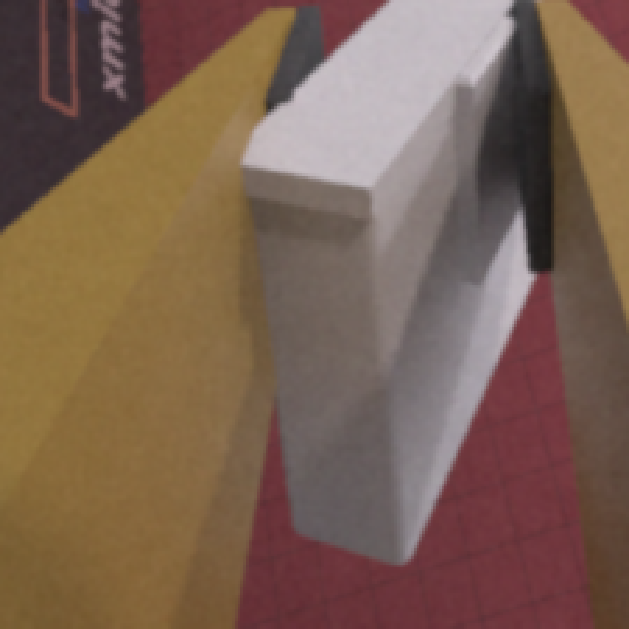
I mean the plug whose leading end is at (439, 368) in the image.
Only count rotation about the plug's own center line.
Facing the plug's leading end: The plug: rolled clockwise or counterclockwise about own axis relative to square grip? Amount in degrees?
counterclockwise, 21 degrees
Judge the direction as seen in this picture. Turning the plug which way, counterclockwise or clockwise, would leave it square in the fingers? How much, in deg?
counterclockwise, 21 degrees
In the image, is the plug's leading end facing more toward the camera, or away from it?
away
